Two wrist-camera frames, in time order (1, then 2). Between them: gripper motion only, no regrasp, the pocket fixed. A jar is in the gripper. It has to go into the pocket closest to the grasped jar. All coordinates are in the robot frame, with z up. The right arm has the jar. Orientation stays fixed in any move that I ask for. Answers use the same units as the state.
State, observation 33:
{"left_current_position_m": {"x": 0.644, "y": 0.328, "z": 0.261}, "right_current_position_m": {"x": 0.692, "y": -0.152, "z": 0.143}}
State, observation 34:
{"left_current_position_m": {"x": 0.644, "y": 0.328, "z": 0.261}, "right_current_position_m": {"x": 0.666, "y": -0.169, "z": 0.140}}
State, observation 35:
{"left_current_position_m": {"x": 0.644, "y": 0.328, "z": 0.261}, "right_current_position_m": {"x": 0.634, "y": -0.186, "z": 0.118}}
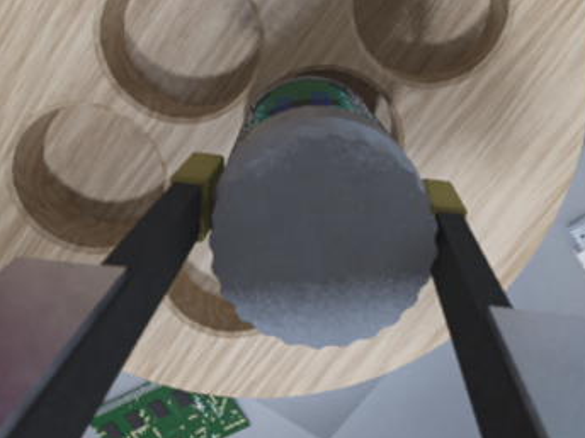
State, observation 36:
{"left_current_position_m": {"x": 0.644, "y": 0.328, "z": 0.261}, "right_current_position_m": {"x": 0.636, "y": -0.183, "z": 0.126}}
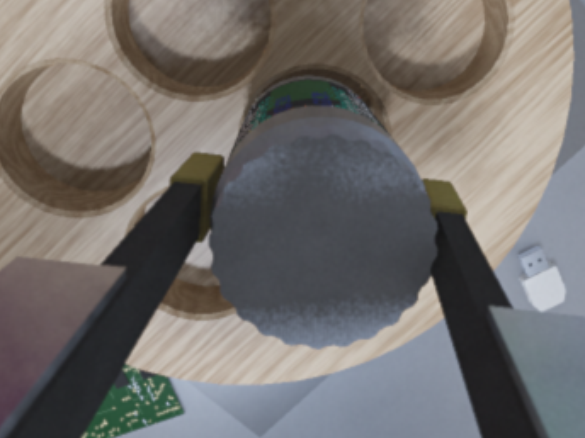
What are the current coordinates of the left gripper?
{"x": 0.644, "y": 0.328, "z": 0.261}
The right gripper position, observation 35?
{"x": 0.634, "y": -0.186, "z": 0.118}
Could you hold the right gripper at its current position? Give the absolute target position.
{"x": 0.636, "y": -0.183, "z": 0.126}
